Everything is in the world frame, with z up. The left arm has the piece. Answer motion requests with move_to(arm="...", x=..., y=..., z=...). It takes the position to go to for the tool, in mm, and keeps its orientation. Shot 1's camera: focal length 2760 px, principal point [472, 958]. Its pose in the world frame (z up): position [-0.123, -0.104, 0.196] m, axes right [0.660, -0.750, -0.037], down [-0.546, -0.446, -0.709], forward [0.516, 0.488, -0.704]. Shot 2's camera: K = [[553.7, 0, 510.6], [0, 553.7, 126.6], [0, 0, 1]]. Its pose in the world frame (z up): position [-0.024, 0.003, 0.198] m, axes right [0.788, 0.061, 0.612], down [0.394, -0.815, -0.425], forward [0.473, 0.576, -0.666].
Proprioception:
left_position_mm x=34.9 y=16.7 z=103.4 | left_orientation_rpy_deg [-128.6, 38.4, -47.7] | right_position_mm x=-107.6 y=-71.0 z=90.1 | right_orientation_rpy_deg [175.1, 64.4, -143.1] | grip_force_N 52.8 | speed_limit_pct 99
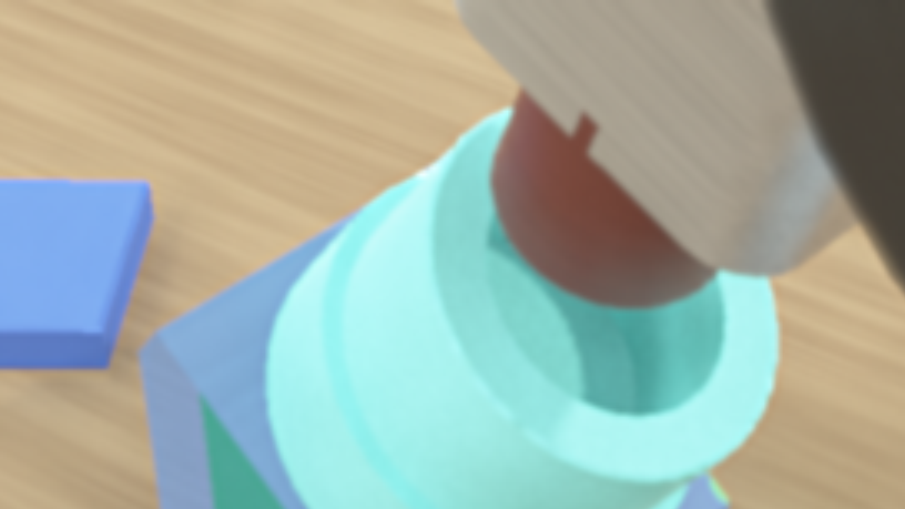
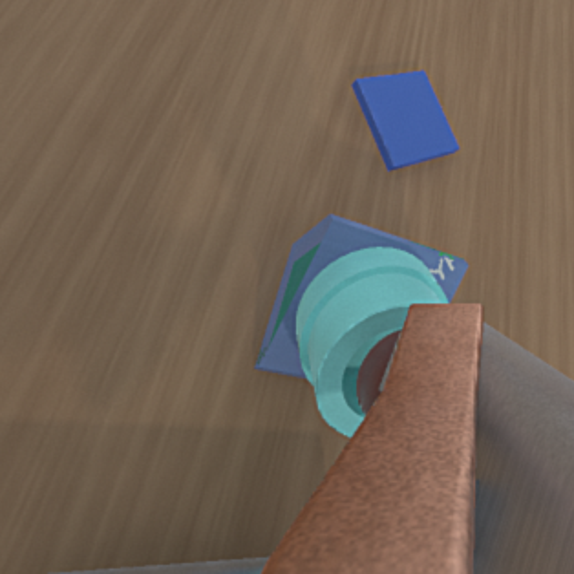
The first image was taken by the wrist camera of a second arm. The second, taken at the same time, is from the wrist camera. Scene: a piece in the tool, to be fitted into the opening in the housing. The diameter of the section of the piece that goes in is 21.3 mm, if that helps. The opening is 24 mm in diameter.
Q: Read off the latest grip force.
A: 52.8 N
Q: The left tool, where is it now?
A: x=34.9 y=16.7 z=103.4
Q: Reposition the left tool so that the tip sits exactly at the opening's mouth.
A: move_to(arm="left", x=37.0, y=18.5, z=94.3)
